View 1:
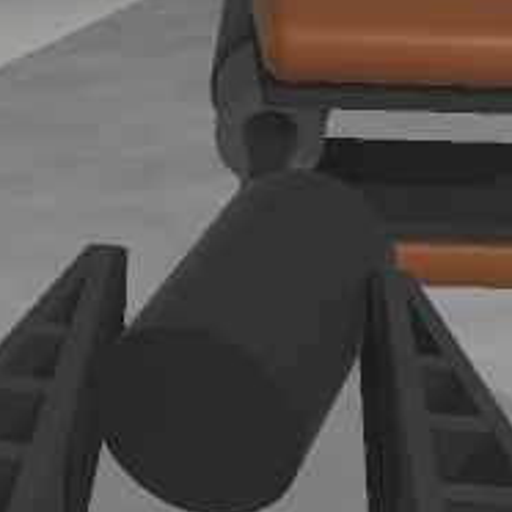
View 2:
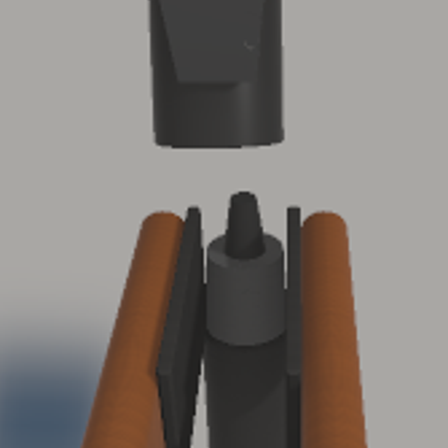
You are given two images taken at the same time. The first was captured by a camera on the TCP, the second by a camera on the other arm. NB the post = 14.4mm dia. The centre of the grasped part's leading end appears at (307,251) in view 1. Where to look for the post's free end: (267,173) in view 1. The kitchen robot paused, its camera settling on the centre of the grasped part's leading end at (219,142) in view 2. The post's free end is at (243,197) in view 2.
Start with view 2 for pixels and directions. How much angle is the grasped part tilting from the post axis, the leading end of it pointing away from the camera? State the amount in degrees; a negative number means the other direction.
-18

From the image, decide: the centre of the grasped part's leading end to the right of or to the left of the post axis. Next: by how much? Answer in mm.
left, 3.4 mm

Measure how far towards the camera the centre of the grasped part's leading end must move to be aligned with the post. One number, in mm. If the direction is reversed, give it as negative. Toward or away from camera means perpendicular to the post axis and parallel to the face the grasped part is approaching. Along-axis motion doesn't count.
-4.4

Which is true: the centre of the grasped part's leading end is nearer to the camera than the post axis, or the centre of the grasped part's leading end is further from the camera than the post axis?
nearer

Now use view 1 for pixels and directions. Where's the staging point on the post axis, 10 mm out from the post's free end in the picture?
(265,215)

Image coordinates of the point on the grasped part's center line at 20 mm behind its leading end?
(242,349)

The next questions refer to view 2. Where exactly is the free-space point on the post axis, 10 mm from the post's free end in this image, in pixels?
(241,140)

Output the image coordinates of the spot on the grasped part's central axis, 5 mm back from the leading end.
(218,109)

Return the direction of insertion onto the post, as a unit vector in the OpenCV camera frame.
[0.00, 0.89, 0.45]

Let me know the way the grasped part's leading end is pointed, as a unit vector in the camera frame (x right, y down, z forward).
[0.01, 0.99, 0.16]

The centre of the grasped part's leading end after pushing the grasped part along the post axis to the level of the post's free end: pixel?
(222,210)

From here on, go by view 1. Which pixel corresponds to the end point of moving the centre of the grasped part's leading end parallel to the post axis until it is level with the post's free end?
(307,201)
